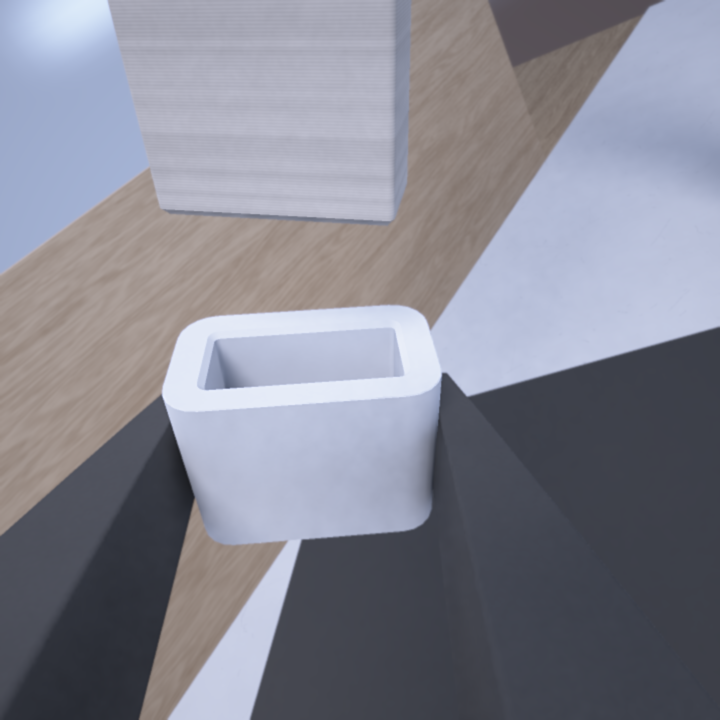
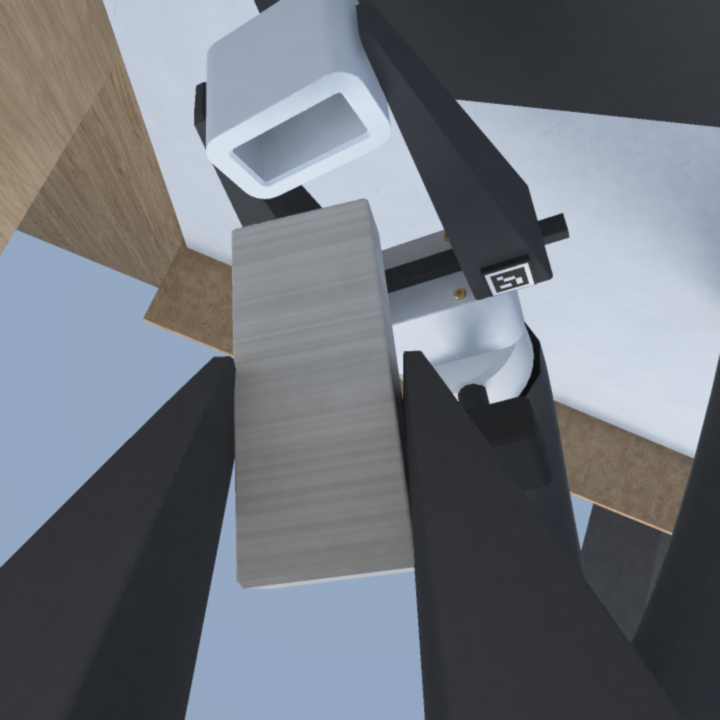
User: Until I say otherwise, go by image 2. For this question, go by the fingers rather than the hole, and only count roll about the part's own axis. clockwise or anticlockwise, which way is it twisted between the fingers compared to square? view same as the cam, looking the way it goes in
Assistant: anticlockwise
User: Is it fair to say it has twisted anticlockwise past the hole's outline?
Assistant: No
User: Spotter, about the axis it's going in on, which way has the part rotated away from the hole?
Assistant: Clockwise
